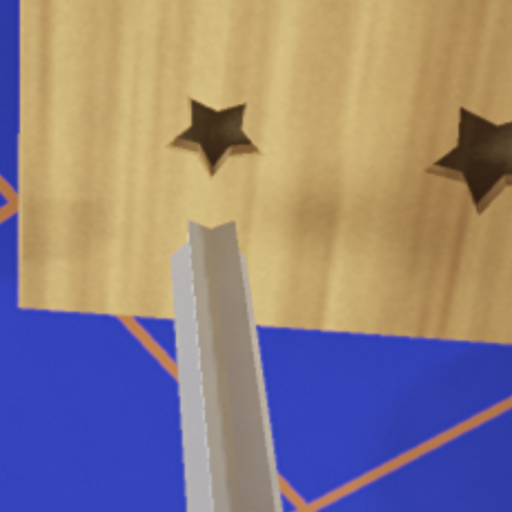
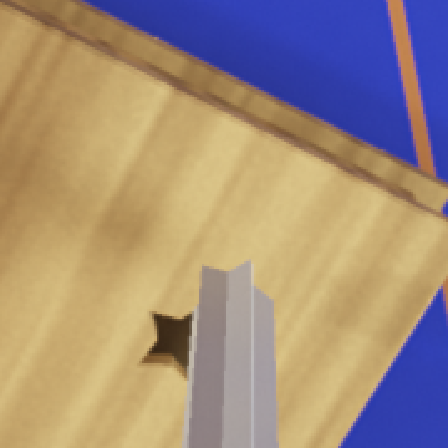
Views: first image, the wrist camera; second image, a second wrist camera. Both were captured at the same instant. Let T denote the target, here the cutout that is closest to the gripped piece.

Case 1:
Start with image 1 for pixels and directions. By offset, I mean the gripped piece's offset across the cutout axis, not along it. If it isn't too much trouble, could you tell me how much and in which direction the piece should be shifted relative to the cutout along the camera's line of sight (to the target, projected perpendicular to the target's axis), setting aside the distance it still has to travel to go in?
9.2 mm toward the camera
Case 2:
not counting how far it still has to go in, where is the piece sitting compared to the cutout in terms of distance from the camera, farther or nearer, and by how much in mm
farther, 9.2 mm
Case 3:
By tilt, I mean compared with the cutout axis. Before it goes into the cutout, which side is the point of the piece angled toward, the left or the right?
It's angled toward the left.
